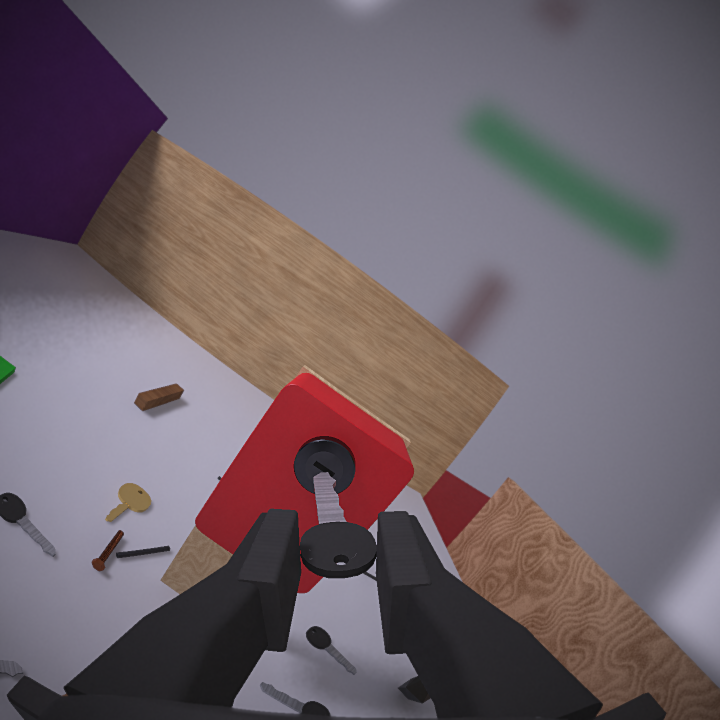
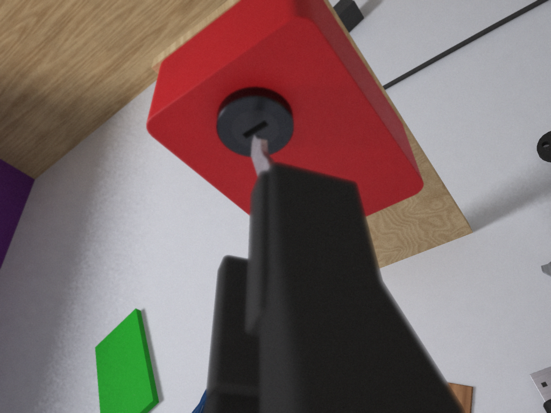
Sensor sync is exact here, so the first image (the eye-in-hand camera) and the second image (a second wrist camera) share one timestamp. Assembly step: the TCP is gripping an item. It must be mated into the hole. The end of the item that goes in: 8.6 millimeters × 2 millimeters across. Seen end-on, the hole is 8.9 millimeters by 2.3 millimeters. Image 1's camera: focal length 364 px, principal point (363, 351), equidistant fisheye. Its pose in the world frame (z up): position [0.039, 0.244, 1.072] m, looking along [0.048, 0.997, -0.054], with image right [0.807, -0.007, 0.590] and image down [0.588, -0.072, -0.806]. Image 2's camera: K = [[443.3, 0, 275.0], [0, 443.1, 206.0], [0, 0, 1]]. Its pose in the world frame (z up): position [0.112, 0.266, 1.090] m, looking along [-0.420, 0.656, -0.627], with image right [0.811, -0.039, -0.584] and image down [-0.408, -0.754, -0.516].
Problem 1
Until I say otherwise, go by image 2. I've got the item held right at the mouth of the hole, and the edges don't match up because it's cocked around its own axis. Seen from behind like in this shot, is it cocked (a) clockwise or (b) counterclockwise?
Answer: b
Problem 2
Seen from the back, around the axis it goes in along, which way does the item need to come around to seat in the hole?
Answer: Clockwise
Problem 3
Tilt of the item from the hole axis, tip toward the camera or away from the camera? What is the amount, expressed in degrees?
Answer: Away, 7 deg
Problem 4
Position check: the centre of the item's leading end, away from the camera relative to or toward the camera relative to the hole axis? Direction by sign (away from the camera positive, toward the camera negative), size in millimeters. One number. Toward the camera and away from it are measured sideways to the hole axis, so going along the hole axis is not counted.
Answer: -0.6
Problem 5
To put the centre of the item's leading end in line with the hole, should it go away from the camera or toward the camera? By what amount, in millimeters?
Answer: Away, 0.6 mm
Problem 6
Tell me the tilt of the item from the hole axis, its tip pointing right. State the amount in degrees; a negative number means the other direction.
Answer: -10
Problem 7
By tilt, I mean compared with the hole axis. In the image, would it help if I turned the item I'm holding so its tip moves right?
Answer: Yes
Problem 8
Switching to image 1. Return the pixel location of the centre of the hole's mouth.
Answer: (324, 469)
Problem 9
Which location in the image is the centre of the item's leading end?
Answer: (324, 474)
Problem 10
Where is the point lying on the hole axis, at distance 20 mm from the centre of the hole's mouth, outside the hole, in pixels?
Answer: (318, 491)
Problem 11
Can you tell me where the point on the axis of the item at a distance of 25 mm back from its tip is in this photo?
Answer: (331, 515)
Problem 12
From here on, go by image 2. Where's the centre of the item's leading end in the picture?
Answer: (256, 138)
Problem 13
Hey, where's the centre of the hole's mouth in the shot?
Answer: (255, 129)
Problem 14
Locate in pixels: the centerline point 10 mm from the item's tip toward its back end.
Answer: (263, 157)
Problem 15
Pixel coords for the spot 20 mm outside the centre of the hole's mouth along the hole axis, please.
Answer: (255, 175)
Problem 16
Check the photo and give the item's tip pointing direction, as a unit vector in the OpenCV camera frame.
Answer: [-0.22, -0.65, 0.73]
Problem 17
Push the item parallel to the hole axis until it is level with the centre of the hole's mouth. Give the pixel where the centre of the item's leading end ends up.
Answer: (256, 128)
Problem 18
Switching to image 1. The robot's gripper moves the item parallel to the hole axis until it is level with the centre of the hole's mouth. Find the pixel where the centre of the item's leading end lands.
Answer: (325, 469)
